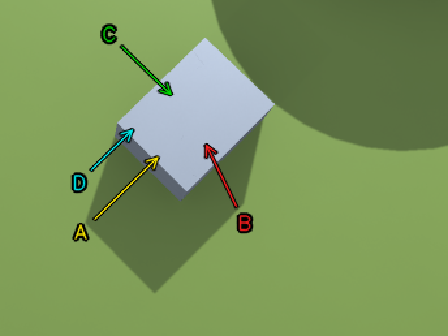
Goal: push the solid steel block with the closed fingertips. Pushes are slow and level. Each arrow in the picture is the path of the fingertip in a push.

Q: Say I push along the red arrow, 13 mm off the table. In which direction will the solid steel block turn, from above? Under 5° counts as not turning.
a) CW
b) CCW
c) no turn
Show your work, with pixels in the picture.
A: The push goes from [236, 206] to [206, 145].
In the picture, it goes mostly up.
The center of mass is at [192, 120].
The push's line passes through the center of mass.
Pushing up, through the center of mass, slides it with almost no turn.
Answer: c
